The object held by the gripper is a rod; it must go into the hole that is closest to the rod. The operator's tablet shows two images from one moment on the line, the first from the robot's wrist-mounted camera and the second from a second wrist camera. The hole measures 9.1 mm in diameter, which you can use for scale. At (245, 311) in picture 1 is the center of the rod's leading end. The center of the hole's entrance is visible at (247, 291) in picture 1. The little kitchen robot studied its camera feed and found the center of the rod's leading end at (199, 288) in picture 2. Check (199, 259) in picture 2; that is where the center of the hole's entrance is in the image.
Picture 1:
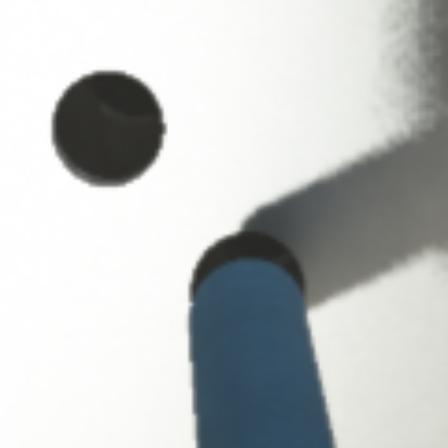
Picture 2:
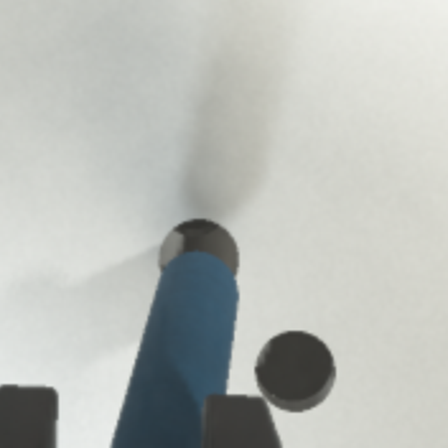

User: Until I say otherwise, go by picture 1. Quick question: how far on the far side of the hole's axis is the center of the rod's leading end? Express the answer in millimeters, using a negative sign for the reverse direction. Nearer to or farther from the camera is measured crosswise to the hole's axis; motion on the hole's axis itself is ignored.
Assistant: -0.7

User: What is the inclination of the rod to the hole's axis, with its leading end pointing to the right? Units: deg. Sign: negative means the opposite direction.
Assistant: -8.0

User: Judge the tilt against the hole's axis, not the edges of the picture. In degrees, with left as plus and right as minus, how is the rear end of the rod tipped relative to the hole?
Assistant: -8.0°
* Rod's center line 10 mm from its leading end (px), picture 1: (255, 379)
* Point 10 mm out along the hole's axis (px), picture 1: (238, 348)
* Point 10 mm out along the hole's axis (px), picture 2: (203, 304)
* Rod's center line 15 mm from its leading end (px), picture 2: (184, 356)
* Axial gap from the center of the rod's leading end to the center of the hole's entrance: 5.3 mm
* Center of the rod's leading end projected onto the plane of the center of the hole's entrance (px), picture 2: (197, 265)
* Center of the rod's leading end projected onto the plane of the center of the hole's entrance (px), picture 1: (250, 282)

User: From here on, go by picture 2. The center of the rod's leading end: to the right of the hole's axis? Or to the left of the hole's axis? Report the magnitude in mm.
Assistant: Left, 0.3 mm

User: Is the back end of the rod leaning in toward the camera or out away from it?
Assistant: toward

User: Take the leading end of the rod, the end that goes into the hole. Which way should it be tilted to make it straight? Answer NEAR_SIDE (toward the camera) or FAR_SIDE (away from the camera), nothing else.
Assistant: NEAR_SIDE
